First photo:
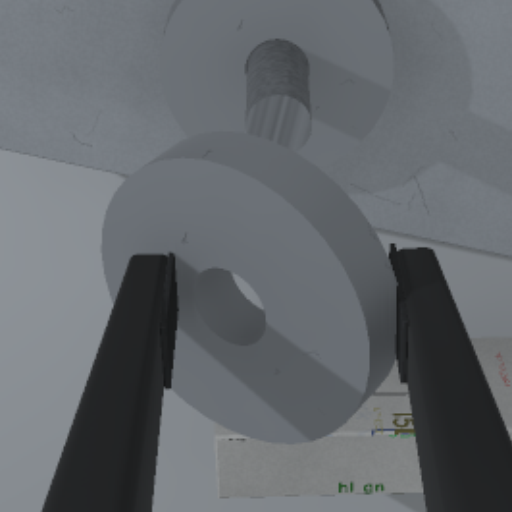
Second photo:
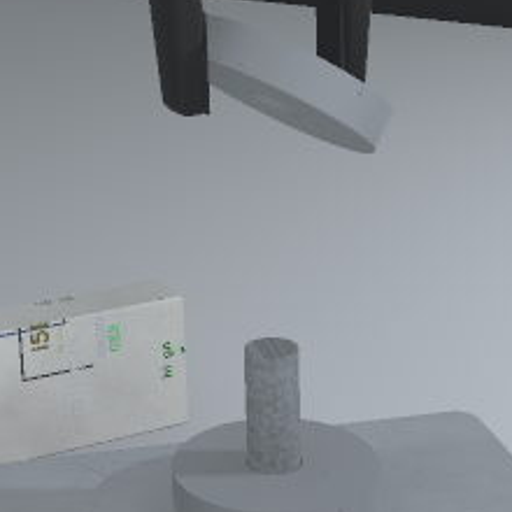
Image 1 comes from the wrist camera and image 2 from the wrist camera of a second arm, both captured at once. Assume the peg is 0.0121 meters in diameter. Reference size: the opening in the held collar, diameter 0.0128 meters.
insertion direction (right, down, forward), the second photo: [0.05, 0.97, 0.22]
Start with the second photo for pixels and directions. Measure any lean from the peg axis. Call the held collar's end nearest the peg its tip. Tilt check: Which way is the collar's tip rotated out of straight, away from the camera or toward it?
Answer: The tip is rotated 21° toward the camera.
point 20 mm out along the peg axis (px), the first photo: [279, 174]
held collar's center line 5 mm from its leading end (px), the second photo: [285, 83]
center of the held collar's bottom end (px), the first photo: [265, 275]
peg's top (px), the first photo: [278, 126]
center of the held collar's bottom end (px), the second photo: [274, 104]
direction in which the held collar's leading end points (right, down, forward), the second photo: [-0.45, 0.89, -0.09]
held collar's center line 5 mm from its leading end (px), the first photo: [246, 292]
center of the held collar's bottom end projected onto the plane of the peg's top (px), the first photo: [264, 124]
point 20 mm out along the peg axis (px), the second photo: [268, 261]
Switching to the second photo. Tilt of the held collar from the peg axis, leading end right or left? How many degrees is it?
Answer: 28° left
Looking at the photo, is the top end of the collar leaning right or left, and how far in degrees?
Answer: Right, 28°
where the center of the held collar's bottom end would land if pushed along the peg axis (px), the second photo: [281, 346]
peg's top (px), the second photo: [271, 347]
